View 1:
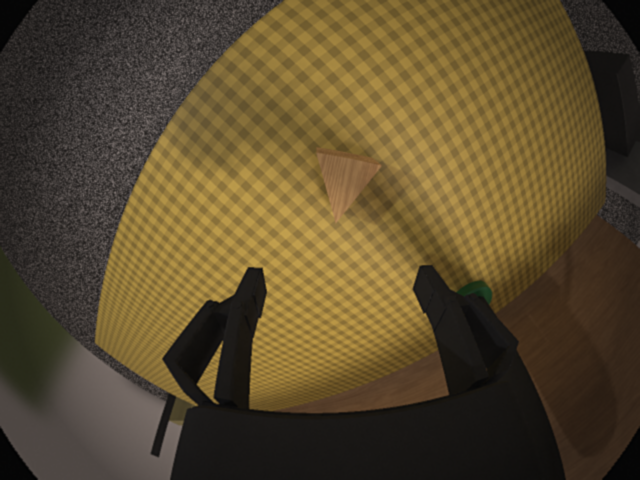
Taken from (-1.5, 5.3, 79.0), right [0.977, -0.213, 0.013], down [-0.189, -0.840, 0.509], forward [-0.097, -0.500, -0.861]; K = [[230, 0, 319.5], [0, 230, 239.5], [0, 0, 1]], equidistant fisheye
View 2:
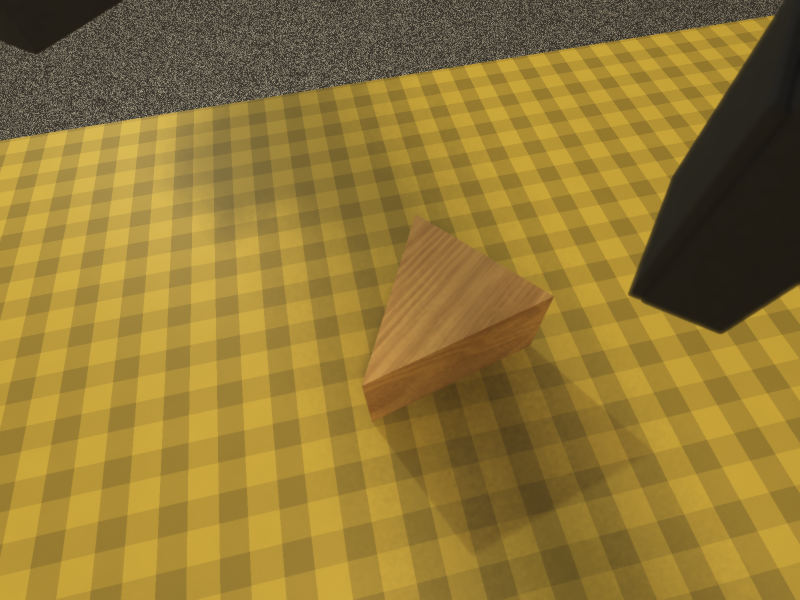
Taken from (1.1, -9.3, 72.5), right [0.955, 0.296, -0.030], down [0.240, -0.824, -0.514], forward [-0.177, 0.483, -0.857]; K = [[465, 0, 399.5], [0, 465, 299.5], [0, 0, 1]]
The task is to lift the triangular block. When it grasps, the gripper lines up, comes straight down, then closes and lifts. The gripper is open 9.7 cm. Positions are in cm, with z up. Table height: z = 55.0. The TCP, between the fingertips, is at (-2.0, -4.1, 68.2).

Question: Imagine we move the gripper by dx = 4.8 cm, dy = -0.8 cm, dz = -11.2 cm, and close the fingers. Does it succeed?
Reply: No.

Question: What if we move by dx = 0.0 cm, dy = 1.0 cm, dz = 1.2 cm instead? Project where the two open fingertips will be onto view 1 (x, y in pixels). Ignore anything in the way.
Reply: (255, 281) and (423, 278)

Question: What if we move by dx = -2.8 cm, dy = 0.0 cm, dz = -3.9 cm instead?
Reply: (242, 252) and (364, 252)

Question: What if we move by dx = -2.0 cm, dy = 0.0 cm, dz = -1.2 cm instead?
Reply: (242, 272) and (382, 272)

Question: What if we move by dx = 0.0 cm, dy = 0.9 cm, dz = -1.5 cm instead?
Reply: (264, 254) and (408, 253)
